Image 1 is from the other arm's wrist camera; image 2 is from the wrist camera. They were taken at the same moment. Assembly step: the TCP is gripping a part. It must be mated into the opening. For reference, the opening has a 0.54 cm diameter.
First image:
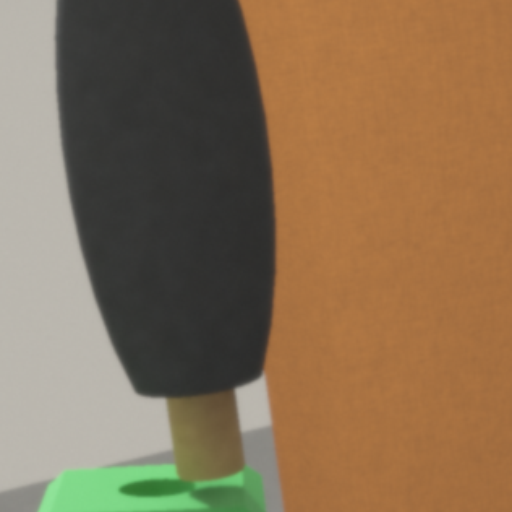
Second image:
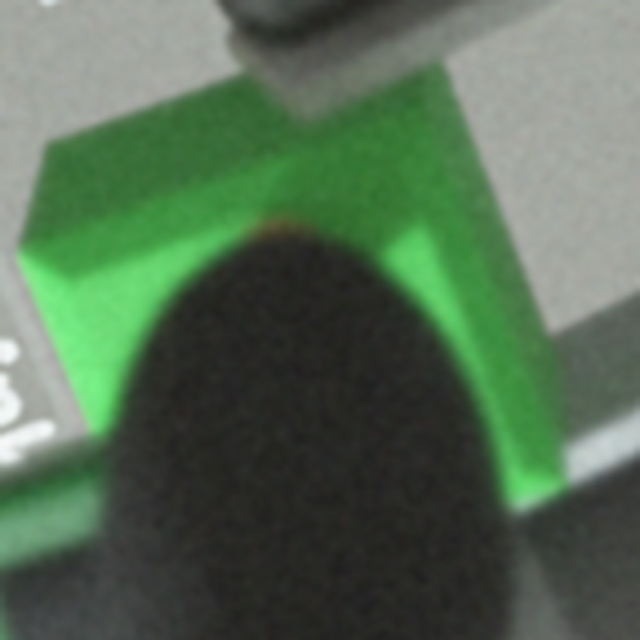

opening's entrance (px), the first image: (157, 487)
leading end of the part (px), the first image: (211, 471)
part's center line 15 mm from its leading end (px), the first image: (180, 254)
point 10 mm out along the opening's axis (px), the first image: (149, 343)
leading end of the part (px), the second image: (280, 278)
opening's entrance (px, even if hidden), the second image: (297, 367)
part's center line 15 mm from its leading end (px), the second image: (296, 442)
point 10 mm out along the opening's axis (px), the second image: (290, 459)
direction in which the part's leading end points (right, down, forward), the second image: [-0.09, -0.42, 0.90]
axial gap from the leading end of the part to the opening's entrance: 1.1 mm
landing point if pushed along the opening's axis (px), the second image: (281, 268)
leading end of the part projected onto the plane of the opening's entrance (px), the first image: (212, 487)

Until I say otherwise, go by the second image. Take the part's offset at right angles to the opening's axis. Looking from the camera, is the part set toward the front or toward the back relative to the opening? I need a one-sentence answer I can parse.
It is set toward the front.

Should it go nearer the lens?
No

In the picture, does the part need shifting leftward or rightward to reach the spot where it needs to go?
It needs shifting rightward.

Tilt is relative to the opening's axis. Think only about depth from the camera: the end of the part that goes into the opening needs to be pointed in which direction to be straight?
Away from the camera

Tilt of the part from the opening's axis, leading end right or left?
left

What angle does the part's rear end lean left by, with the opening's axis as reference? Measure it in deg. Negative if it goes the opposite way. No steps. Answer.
-4
